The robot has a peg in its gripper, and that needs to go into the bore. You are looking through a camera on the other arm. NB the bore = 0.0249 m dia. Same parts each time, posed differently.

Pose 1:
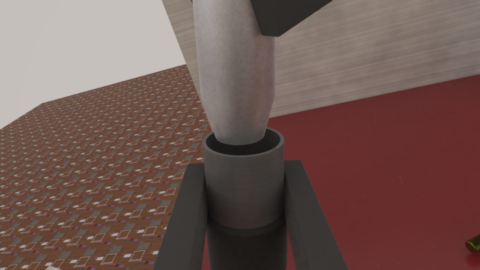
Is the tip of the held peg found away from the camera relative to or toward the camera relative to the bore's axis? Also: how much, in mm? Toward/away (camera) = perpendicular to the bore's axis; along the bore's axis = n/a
Away, 3.3 mm

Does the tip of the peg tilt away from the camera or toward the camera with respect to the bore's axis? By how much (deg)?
0 deg

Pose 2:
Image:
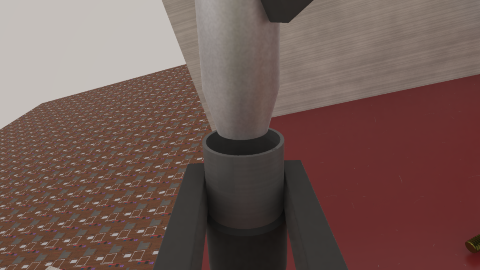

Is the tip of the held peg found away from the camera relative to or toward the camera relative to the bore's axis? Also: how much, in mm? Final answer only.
0.0 mm

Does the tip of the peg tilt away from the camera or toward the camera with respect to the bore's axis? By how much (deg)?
0 deg

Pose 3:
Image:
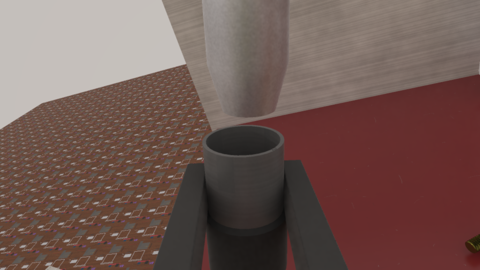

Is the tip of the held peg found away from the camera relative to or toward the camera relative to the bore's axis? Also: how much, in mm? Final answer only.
Toward, 3.0 mm

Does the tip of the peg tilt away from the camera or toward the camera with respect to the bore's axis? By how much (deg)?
0 deg

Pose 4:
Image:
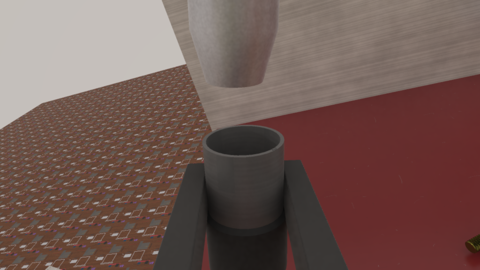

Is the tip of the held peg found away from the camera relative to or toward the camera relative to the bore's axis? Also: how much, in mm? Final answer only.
Toward, 7.1 mm

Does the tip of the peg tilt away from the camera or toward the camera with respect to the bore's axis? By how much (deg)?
Away, 1 deg

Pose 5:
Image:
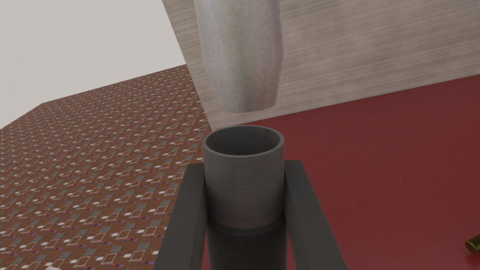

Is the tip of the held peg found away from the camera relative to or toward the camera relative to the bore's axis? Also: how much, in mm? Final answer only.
Toward, 3.2 mm

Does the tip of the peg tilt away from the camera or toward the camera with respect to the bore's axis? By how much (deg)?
Toward, 6 deg

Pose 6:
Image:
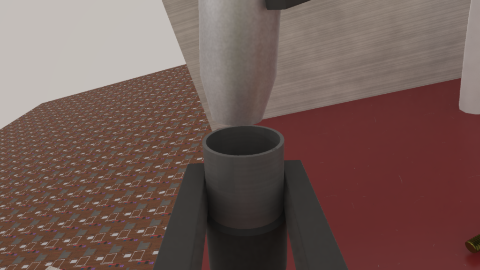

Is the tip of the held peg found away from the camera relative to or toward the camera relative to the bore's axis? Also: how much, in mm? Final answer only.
Away, 2.0 mm

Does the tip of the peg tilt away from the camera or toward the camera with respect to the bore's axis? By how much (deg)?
Toward, 1 deg
